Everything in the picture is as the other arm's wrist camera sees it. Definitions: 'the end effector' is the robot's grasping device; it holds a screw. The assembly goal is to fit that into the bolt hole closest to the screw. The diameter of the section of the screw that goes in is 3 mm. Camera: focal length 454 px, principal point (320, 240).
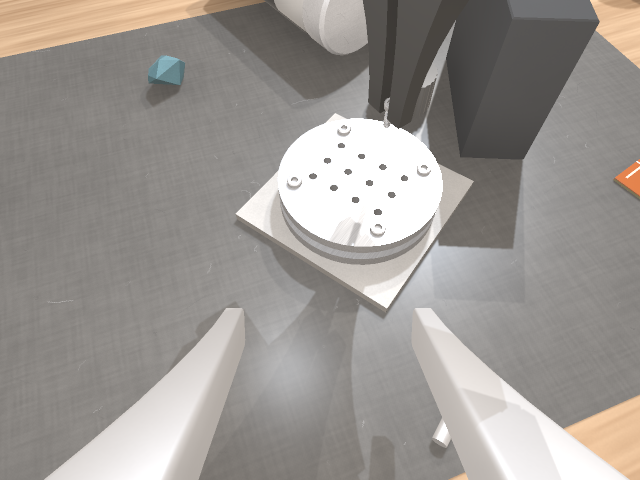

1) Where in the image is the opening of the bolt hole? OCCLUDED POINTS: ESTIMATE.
(382, 167)

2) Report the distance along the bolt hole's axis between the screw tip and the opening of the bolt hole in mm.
28.8 mm

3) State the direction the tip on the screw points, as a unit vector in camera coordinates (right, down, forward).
[0.06, 0.22, 0.97]

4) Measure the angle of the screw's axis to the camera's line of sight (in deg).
27°

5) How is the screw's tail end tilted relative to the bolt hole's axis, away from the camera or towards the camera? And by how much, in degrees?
Hard to tell from this view: probably between 29° towards and 10° away. I'd look again from closer, or from another side.

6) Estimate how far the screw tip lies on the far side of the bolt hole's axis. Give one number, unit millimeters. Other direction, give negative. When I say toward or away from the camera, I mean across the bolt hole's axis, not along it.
-2.8

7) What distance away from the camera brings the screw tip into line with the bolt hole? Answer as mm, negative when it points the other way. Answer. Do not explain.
2.8

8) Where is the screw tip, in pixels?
(386, 125)

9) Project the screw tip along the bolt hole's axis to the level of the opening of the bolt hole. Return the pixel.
(379, 171)

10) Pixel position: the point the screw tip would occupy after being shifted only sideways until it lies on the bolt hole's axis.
(390, 120)
